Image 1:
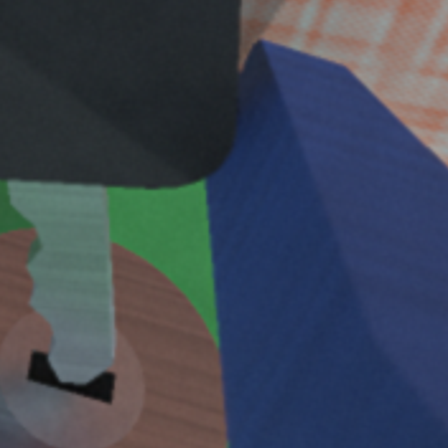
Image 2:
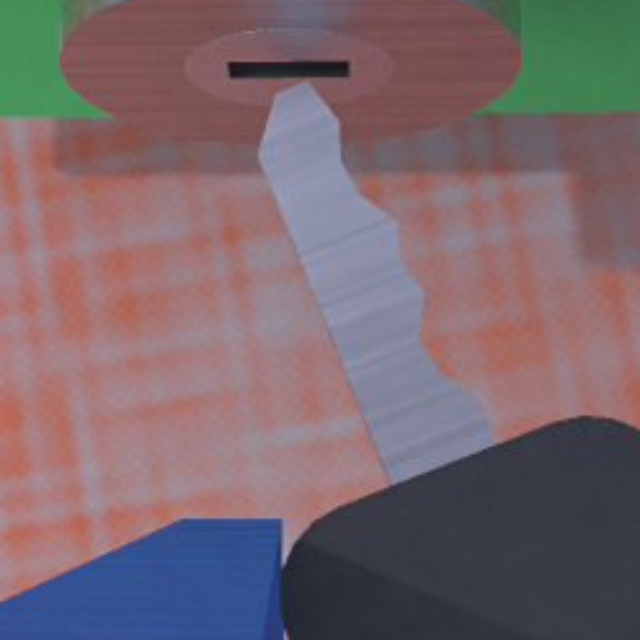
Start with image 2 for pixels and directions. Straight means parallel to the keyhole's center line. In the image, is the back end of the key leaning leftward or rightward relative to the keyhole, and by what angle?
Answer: Rightward, 22°
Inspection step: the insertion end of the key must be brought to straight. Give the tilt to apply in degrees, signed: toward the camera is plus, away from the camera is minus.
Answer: -7°
